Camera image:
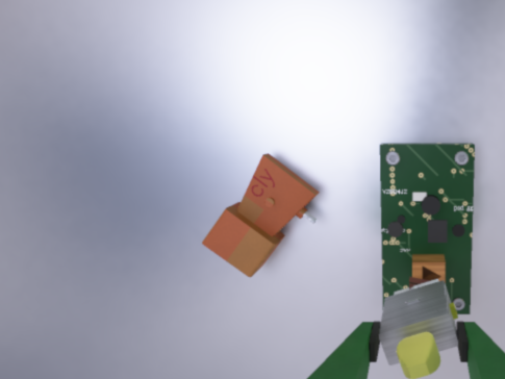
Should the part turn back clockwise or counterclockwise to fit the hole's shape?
clockwise
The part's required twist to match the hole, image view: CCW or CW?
CW
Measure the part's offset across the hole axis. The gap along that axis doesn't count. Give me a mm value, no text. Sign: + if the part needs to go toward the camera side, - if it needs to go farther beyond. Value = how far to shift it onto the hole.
1.8
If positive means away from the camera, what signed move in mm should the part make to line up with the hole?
-1.8 mm
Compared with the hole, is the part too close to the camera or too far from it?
Too far
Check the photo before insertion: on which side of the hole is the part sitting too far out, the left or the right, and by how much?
The left, 4.3 mm
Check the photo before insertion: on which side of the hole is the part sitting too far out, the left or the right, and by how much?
The left, 4.3 mm
